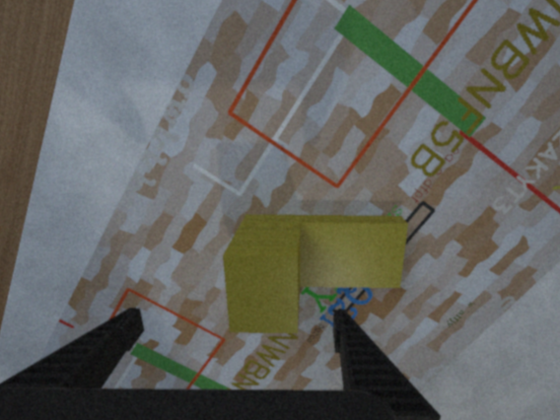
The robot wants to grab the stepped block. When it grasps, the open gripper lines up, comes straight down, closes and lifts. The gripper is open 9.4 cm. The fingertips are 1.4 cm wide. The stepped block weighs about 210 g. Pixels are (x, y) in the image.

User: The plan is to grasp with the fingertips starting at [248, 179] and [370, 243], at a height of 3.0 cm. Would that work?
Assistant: No.
